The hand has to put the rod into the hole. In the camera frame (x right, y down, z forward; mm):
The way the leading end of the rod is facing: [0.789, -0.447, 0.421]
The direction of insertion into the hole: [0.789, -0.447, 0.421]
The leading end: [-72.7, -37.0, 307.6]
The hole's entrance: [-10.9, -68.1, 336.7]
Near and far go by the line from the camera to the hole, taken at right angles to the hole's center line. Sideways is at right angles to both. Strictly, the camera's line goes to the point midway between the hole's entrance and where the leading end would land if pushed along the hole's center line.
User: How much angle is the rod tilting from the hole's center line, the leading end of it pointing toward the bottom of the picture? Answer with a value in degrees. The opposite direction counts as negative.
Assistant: 0.0
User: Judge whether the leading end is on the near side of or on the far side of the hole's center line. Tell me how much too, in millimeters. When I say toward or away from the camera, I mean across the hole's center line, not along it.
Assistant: Far side, 3 mm
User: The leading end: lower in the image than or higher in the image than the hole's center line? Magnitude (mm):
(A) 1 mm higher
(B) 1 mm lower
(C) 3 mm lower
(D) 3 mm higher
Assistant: D
